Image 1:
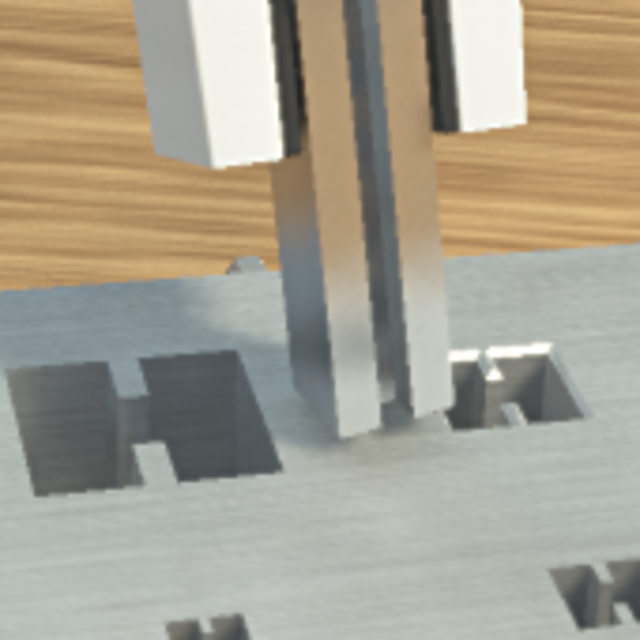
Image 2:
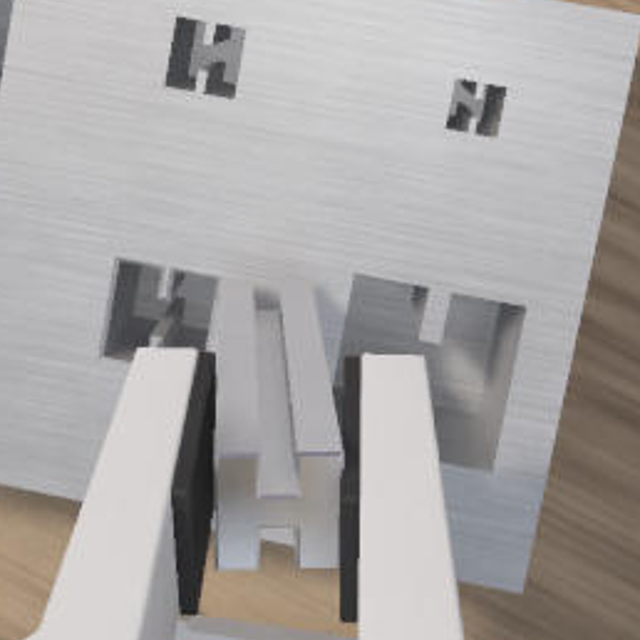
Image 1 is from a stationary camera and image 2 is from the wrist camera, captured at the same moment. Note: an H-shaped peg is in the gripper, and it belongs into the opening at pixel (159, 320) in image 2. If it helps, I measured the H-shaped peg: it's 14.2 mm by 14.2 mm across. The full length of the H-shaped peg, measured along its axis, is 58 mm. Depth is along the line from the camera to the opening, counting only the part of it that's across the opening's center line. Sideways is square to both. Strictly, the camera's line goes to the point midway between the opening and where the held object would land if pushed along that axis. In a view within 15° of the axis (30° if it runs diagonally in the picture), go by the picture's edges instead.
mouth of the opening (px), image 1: (502, 386)
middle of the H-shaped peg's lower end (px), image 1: (373, 399)
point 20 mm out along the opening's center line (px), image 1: (514, 239)
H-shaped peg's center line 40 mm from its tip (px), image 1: (343, 80)
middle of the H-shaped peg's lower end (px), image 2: (265, 321)
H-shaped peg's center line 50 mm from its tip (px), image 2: (276, 477)
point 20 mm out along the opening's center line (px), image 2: (136, 357)
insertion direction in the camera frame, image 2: [0.08, -0.09, 0.99]
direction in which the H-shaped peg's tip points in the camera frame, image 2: [-0.03, -0.18, 0.98]
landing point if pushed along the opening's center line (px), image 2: (266, 317)
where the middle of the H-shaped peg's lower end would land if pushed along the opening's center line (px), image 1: (372, 416)
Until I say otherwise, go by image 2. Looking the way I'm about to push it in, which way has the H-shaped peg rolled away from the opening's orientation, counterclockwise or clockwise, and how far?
Counterclockwise, 10°.
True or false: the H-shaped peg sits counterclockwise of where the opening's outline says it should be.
True.
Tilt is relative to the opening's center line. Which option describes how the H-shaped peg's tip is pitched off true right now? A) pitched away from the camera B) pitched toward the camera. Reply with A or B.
B
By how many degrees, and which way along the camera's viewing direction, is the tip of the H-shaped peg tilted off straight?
3° toward the camera
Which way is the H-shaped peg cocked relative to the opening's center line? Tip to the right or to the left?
left
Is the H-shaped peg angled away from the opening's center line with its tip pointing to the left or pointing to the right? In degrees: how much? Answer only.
left, 8°
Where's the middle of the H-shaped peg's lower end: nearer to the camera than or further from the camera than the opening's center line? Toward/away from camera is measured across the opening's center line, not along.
nearer
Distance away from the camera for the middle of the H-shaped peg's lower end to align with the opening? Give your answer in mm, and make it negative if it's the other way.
7.9
